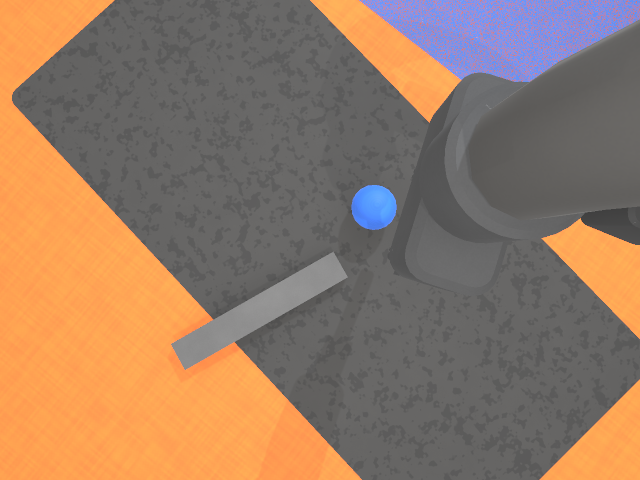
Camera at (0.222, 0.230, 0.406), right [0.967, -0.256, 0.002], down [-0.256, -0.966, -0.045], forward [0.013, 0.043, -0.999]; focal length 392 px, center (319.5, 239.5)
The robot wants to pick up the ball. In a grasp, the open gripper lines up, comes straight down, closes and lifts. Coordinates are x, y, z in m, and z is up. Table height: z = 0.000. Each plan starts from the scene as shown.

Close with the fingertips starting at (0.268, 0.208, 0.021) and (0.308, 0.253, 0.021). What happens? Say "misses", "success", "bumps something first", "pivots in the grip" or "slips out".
bumps something first

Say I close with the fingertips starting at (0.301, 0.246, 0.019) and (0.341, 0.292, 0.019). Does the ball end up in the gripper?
No
